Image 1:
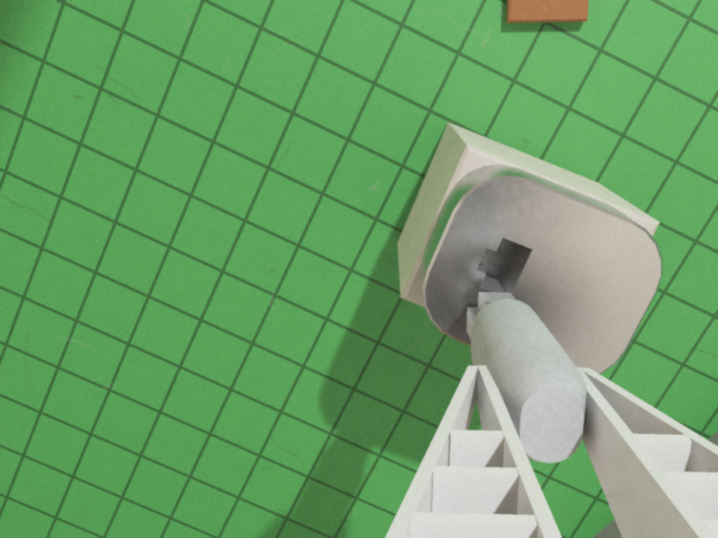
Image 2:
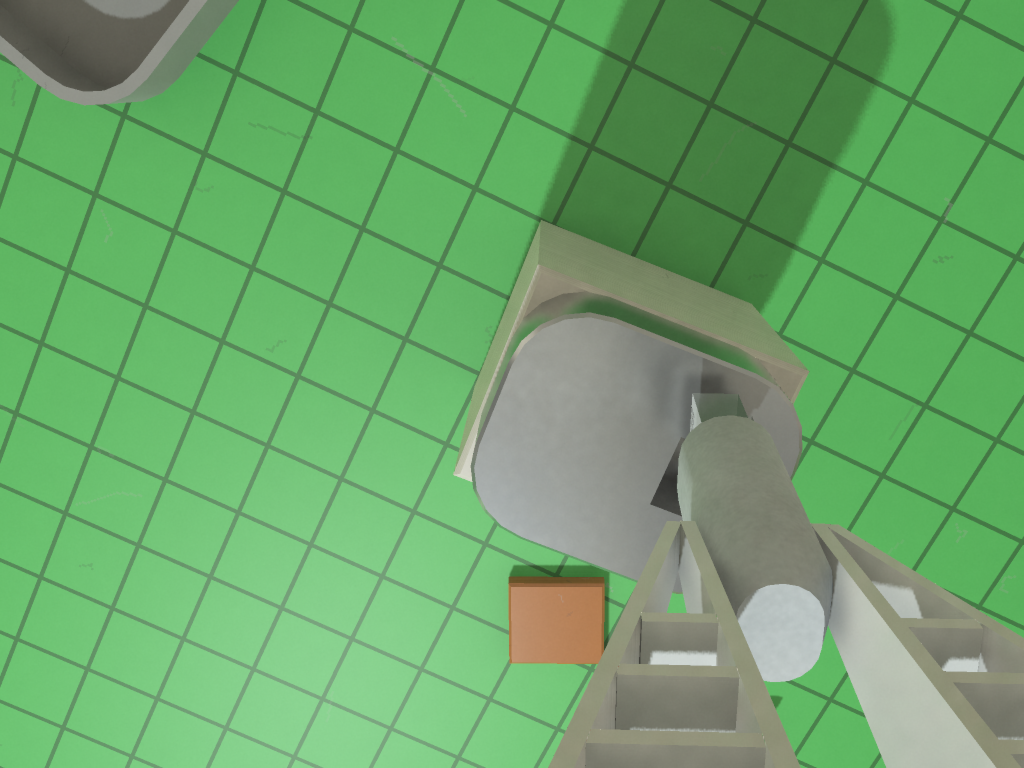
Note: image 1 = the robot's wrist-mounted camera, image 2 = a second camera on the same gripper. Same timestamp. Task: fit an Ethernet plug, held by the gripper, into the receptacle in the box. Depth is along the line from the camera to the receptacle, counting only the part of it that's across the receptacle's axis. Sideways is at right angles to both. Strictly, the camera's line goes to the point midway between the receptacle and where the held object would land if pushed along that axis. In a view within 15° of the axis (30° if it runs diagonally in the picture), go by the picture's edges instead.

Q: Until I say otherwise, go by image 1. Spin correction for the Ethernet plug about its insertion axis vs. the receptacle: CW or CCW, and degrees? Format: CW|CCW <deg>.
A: CW 21
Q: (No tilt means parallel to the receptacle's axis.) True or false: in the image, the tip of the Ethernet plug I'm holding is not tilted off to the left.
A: False
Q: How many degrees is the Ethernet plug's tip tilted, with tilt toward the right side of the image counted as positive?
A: -2°
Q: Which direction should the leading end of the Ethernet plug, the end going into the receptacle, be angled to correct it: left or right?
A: right
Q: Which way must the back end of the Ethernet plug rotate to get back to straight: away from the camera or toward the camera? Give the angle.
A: Away from the camera, 3°
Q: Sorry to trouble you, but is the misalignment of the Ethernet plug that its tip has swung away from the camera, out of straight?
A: Yes
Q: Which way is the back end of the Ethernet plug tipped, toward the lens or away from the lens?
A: Toward the lens
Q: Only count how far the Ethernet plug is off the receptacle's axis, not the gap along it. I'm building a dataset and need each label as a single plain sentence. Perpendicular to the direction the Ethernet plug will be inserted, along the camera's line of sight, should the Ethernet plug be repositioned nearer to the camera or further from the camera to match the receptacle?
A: It should be repositioned nearer to the camera.
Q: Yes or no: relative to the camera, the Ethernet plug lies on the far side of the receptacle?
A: Yes
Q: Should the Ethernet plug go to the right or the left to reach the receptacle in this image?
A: The right
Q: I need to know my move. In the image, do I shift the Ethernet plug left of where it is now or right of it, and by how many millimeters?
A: Right of it, 6.8 mm
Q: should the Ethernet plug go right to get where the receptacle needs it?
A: yes
